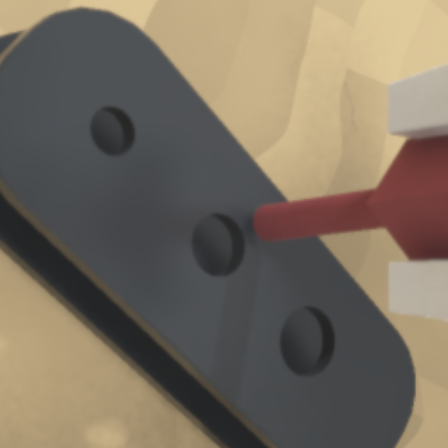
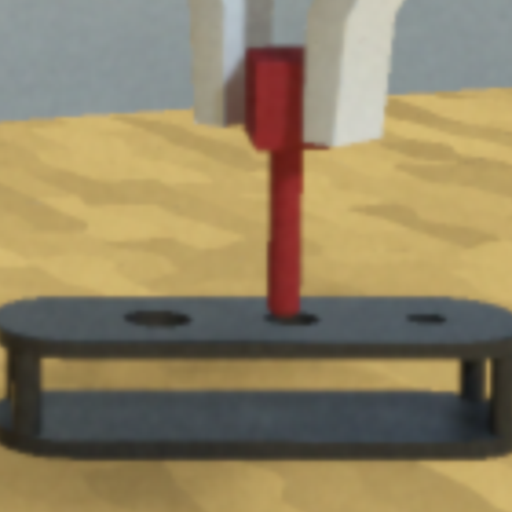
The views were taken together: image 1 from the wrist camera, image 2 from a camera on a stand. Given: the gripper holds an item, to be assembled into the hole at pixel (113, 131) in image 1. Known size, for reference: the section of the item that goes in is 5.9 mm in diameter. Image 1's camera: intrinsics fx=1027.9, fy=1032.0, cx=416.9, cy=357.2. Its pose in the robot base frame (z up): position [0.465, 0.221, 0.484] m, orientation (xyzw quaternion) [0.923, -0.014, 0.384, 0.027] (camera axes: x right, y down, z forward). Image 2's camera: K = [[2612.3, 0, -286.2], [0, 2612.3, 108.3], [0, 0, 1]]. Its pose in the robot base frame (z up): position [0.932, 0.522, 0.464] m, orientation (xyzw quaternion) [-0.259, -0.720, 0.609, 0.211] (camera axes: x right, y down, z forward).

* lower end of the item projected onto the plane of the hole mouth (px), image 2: (283, 328)
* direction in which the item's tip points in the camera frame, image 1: [-0.75, 0.00, 0.66]
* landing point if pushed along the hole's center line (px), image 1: (253, 224)
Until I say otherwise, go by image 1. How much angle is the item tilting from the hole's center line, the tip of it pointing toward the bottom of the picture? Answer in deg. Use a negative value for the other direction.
1.5
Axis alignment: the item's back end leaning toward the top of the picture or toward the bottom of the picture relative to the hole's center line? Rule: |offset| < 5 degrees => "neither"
neither
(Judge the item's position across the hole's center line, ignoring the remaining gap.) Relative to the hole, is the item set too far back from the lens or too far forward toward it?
Too far back from the lens, 22.1 mm.
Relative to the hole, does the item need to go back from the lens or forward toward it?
Forward toward the lens, 22.1 mm.
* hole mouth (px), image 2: (426, 318)
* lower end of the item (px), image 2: (283, 312)
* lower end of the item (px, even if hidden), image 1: (264, 223)
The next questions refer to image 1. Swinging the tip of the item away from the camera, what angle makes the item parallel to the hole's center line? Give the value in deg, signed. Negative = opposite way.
3.9
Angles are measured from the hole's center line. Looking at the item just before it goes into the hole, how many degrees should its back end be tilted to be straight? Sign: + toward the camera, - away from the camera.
+3.9°
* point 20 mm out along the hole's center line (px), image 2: (430, 210)
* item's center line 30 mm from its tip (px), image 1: (400, 205)
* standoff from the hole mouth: 2.9 mm
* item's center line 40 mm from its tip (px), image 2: (287, 95)
